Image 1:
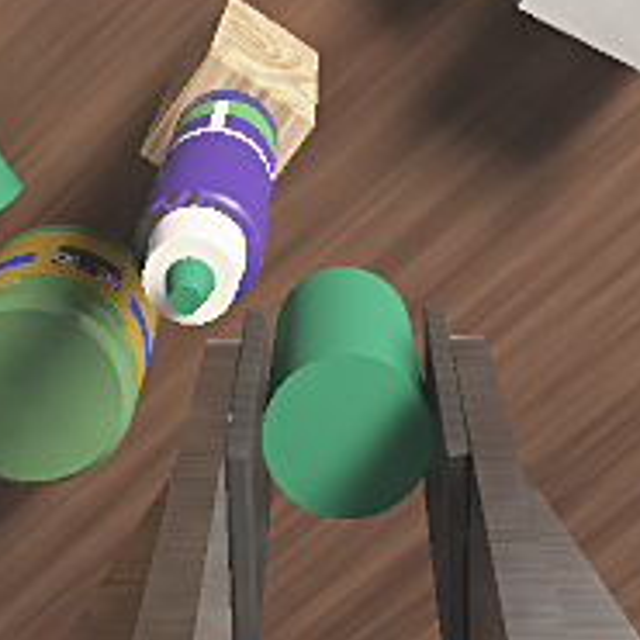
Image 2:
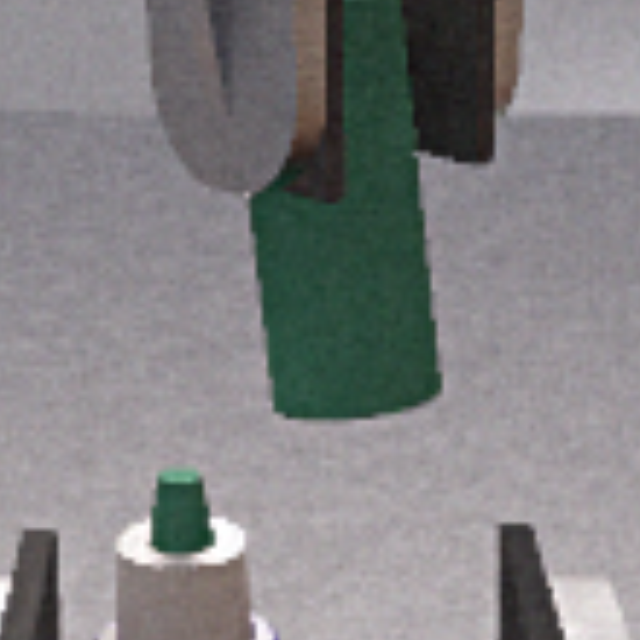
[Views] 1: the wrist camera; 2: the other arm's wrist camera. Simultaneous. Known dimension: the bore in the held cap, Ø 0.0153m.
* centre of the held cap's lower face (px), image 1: (342,332)
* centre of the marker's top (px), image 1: (184,301)
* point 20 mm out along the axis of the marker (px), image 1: (167,366)
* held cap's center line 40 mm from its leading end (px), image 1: (347,434)
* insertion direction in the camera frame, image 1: [0.01, -0.30, 0.95]
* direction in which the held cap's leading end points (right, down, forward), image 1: [0.00, -0.15, 0.99]
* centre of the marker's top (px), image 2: (179,475)
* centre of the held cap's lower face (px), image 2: (357,400)
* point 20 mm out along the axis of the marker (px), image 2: (171,280)
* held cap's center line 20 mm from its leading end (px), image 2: (335,207)
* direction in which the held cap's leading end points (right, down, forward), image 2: [0.12, 0.98, 0.17]
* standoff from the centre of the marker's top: 3.4 mm
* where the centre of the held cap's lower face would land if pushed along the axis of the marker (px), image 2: (358,432)
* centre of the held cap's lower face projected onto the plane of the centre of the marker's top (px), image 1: (342,321)
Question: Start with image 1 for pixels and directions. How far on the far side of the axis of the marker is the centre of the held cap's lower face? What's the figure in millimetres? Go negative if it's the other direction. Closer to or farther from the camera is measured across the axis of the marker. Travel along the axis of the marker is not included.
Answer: 0.3
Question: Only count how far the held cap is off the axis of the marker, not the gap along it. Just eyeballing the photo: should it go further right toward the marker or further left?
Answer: It should go further left.
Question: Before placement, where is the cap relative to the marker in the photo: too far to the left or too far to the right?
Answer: It's too far to the right.
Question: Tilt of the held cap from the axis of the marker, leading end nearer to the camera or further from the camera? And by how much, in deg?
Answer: further, 9°
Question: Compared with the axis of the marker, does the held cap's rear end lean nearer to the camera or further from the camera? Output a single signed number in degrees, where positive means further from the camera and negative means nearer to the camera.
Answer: -9
